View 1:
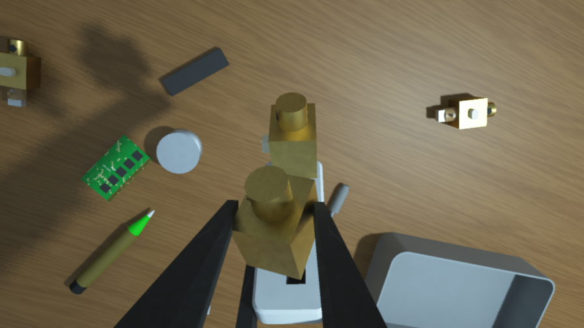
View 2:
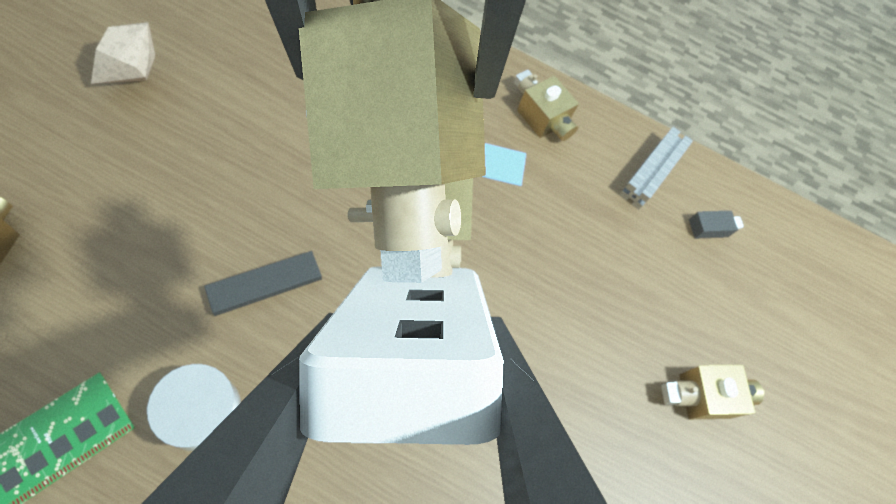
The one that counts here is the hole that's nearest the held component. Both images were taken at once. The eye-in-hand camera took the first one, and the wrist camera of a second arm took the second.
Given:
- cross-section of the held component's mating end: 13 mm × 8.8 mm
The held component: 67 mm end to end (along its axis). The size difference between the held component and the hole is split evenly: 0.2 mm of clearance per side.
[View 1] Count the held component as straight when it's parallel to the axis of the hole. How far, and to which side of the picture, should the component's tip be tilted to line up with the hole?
5° to the left
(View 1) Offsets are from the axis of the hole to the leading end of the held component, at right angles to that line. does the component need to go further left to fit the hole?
no
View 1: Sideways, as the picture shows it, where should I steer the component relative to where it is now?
Further right
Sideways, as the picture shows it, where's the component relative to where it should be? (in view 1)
Too far left
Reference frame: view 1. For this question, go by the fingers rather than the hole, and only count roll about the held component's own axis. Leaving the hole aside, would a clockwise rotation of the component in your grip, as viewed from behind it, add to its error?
Yes
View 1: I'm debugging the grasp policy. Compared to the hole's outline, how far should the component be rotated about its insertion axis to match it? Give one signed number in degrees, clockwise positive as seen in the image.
-19°
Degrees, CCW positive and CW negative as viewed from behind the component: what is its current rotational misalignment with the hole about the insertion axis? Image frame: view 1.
-19°
